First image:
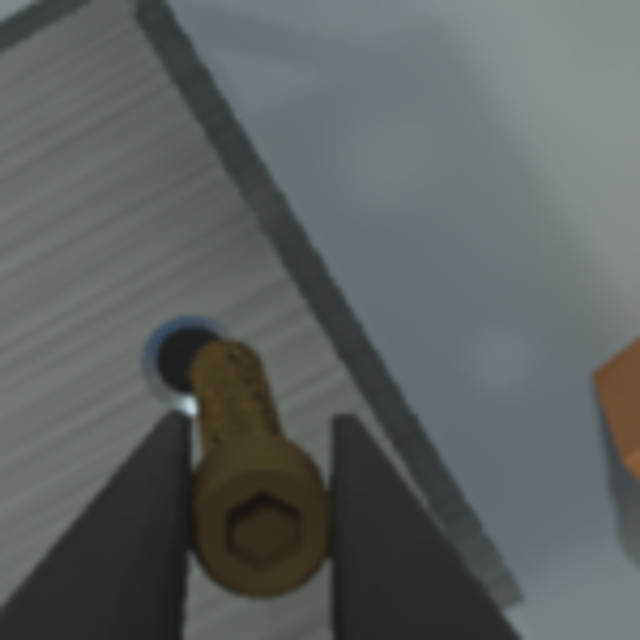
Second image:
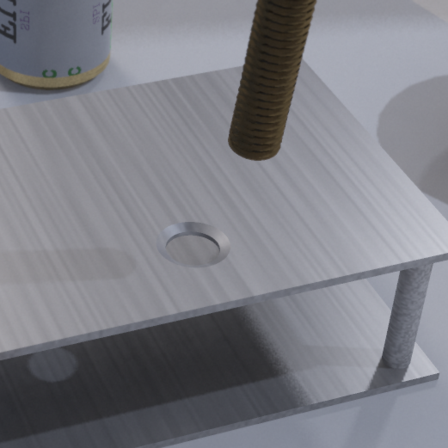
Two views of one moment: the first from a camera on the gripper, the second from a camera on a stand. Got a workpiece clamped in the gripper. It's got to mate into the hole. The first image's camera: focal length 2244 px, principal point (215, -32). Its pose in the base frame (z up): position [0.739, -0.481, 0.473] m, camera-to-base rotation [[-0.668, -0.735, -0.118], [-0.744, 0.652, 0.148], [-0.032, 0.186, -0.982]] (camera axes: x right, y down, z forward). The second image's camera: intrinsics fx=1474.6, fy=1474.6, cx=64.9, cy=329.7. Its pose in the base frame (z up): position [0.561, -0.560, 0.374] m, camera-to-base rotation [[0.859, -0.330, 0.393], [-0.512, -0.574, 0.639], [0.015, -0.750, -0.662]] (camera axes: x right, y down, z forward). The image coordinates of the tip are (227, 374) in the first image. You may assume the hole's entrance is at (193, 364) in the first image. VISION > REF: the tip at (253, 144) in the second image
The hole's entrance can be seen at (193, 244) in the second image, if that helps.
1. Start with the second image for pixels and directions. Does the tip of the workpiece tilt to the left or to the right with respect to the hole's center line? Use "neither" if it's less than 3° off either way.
left

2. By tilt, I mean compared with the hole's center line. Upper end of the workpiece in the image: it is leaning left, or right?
right

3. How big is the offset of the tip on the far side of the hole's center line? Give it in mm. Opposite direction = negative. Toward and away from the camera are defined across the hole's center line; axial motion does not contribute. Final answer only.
-5

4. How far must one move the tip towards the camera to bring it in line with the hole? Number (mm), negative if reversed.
-5

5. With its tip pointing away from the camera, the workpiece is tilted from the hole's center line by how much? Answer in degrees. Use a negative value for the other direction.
+5

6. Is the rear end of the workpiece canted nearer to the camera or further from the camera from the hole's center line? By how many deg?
5° nearer
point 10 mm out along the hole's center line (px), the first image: (189, 397)
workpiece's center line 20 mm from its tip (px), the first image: (240, 433)
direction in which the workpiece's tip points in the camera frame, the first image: [-0.06, -0.10, 0.99]
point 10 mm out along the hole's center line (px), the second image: (197, 193)
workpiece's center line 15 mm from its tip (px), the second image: (272, 62)
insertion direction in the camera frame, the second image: [-0.01, 0.75, 0.66]
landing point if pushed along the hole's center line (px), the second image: (238, 268)
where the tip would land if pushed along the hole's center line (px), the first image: (232, 300)

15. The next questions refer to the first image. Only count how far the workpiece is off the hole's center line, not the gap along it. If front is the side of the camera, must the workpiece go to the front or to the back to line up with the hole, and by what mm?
To the back, 8 mm.

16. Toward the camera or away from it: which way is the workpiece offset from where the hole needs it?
Toward
